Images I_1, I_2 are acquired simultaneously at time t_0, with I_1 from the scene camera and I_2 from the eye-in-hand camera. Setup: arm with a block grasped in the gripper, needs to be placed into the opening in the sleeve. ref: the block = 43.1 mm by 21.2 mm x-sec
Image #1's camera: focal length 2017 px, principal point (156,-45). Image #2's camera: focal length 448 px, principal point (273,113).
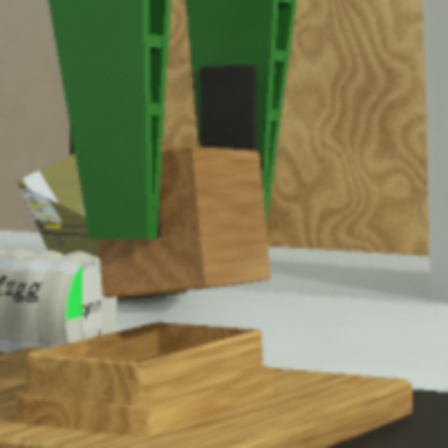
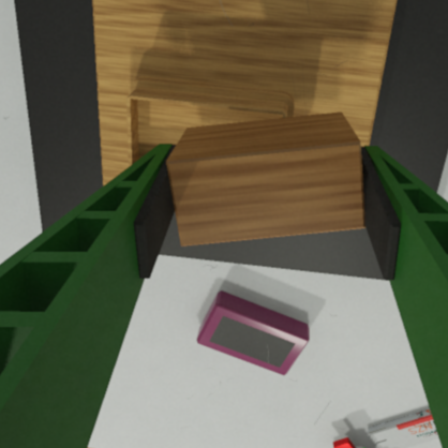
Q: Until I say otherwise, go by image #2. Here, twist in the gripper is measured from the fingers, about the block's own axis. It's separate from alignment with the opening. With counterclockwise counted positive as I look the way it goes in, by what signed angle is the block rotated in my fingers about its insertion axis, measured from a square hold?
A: 7°
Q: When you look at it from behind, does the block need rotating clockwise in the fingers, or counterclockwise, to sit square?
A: clockwise
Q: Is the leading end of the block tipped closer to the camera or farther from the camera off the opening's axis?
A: Farther
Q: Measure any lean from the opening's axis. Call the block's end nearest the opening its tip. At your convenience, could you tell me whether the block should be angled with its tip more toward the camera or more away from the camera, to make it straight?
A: Toward
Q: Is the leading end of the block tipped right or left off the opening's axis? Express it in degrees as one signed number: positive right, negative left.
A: -2
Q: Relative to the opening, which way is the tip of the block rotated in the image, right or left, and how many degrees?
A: Left, 2 degrees
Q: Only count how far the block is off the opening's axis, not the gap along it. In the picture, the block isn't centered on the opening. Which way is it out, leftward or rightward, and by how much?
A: Rightward, 19 mm
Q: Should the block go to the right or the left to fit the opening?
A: It should go to the left.
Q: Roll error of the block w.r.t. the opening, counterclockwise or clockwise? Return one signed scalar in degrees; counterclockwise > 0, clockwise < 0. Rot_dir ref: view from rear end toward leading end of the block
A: 11
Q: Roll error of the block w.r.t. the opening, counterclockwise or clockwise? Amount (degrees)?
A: Counterclockwise, 11°
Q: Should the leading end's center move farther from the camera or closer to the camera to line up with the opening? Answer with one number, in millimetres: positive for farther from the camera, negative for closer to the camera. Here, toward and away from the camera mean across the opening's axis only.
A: 6
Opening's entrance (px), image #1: (148,341)
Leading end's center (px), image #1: (190,289)
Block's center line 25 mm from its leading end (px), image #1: (178,165)
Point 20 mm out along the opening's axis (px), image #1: (147,236)
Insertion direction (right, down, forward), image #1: [0.01, 1.00, -0.04]
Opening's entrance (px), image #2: (204,142)
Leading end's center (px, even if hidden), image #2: (268,155)
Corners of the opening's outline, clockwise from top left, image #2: (130,98), (282,114), (275,183), (132,168)
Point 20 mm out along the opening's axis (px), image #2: (189,175)
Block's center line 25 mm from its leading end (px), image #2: (268,192)
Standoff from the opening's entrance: 8 mm
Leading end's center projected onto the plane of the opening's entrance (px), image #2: (269,143)
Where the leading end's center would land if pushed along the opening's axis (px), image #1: (190,327)
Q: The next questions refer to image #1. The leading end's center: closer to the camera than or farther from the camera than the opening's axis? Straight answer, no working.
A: Farther
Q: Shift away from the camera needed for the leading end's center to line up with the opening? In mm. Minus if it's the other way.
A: -18
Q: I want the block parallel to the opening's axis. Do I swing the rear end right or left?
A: Right
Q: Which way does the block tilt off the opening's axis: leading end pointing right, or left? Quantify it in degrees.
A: Right, 5°
